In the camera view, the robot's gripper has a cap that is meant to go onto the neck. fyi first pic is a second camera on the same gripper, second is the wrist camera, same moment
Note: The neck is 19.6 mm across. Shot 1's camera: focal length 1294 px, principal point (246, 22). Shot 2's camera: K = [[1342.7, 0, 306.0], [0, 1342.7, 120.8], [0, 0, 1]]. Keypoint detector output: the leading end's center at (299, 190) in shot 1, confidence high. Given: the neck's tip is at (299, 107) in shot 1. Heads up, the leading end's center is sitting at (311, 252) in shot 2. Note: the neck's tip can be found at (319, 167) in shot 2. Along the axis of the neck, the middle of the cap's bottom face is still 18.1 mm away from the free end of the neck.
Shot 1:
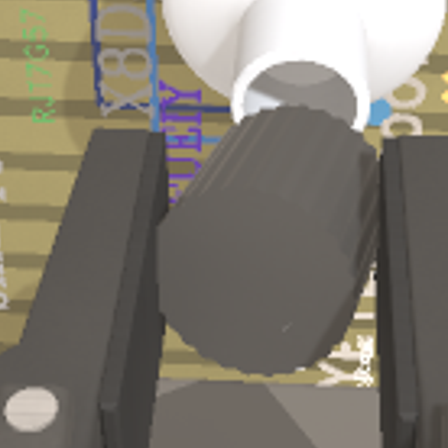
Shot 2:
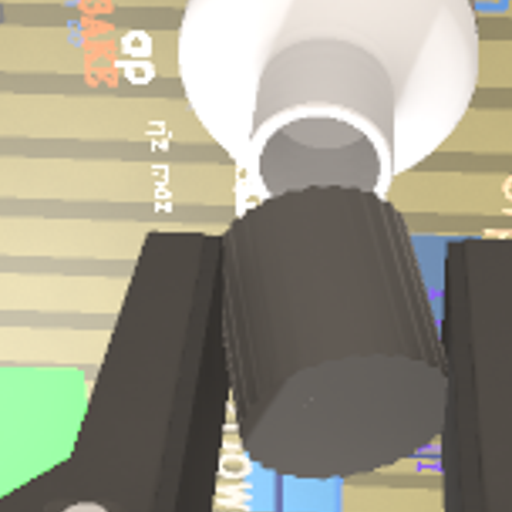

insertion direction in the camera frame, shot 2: [0.05, -0.53, 0.84]
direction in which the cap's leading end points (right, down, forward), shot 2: [-0.17, -0.70, 0.69]
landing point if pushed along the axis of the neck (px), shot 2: (318, 168)
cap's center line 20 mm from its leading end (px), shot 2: (342, 392)
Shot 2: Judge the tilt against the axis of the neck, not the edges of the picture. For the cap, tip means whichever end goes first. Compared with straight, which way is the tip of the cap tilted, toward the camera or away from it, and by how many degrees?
Toward the camera, 12°
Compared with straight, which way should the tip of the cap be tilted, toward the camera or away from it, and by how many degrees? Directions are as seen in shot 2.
Away from the camera, 12°
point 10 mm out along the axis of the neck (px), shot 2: (316, 212)
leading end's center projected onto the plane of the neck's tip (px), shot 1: (301, 106)
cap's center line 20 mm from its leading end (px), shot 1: (258, 267)
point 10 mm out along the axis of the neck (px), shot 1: (298, 152)
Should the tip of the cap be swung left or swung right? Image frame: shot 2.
It should be swung right.
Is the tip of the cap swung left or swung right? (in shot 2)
It's swung left.
